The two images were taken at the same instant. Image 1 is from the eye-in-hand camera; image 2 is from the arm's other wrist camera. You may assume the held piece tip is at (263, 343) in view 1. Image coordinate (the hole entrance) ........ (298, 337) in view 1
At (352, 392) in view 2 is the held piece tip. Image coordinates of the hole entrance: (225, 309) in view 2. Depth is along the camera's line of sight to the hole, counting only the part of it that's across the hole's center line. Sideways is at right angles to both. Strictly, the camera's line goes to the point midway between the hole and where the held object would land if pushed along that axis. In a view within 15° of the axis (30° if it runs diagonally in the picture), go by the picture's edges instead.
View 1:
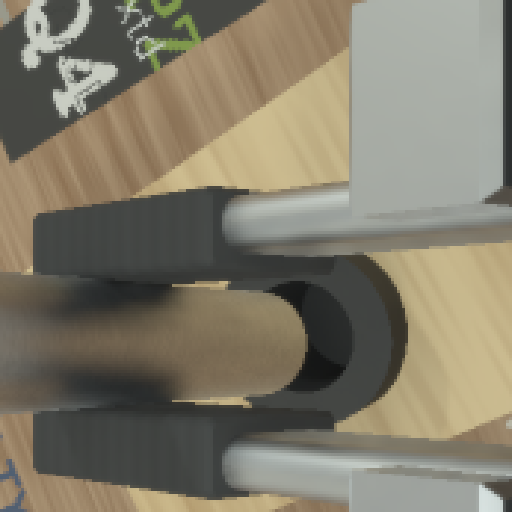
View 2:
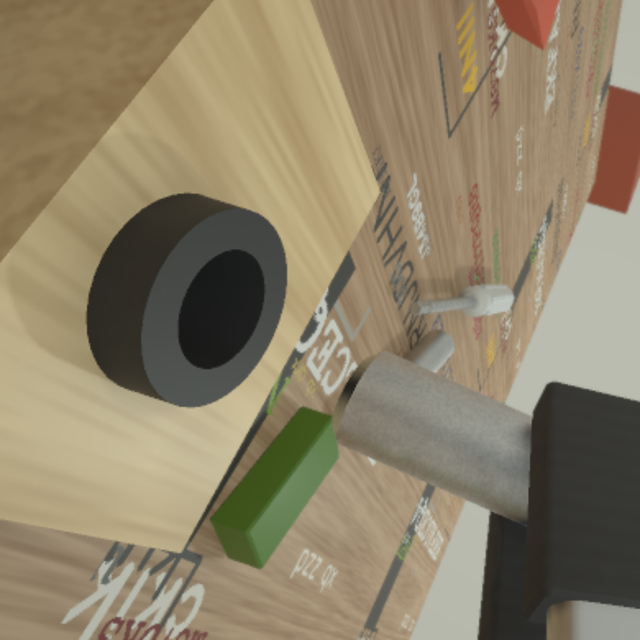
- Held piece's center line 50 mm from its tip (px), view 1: (12, 343)
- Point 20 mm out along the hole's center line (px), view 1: (233, 363)
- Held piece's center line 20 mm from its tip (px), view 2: (500, 457)
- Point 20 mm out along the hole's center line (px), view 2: (370, 356)
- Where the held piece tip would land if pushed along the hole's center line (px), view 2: (206, 344)
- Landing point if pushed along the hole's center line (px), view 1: (326, 318)
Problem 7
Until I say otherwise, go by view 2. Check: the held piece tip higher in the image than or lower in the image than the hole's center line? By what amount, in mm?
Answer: Lower, 4.9 mm
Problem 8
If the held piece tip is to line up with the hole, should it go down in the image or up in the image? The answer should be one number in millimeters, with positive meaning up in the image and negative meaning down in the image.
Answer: +4.9
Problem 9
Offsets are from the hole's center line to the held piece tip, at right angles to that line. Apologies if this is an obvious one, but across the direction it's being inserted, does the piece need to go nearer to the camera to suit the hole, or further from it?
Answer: further
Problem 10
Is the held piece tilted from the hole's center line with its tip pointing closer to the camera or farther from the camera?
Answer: Closer
